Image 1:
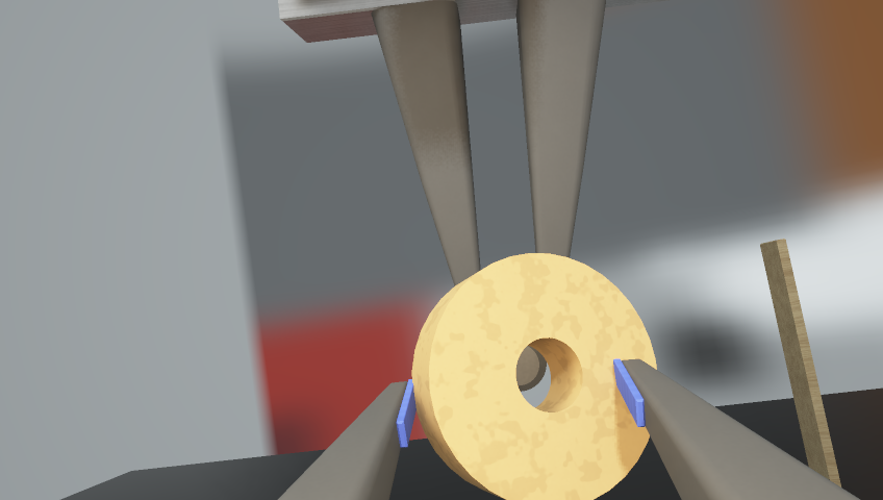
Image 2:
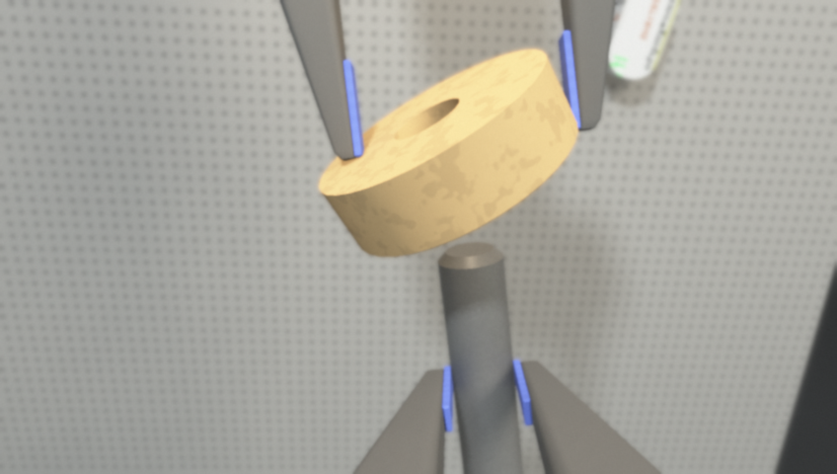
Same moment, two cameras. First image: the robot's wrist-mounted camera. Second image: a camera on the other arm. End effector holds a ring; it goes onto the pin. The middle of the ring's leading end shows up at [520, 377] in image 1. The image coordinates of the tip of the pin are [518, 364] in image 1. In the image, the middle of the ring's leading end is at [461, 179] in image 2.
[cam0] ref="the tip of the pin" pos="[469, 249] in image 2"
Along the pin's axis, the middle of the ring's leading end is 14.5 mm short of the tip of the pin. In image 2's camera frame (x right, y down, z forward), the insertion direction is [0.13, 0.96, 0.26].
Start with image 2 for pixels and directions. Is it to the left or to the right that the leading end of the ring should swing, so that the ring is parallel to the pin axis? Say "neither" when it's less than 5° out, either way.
Left

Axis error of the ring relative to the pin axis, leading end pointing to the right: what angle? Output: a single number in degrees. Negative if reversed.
22.3

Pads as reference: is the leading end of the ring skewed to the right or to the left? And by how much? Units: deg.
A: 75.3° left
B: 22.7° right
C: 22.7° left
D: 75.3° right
B

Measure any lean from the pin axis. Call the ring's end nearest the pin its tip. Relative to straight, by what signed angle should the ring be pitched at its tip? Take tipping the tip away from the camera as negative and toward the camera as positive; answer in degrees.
+12.1°

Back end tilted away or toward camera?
toward
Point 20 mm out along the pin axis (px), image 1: [521, 382]
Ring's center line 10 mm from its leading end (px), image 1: [540, 375]
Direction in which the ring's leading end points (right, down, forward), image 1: [-0.27, 0.24, 0.93]
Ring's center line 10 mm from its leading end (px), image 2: [436, 136]
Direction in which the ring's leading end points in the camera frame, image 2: [0.50, 0.78, 0.39]
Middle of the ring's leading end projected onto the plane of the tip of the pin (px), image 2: [468, 249]
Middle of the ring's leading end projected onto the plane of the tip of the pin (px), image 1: [518, 364]

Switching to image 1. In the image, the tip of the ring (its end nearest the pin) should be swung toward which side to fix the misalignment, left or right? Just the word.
right

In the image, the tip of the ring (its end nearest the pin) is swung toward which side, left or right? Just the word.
left
